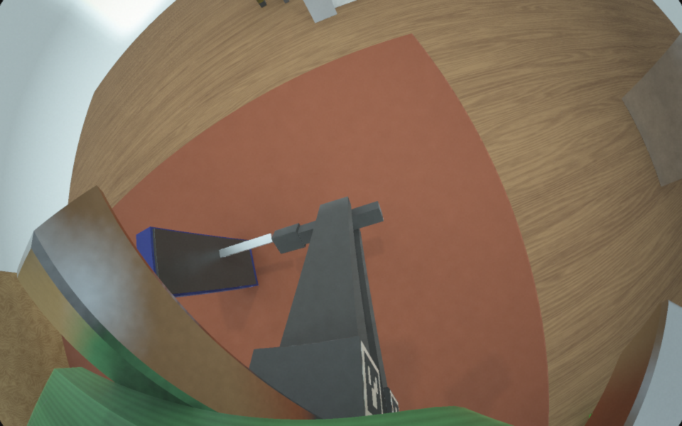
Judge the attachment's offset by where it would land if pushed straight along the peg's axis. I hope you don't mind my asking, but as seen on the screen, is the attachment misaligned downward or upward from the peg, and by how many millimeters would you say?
Downward, 3.6 mm
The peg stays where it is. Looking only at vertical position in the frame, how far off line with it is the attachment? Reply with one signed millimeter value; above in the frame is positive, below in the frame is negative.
-3.6 mm
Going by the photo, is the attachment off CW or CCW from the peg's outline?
It's off 41° CCW.
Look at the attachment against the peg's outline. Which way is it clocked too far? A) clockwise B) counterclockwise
B
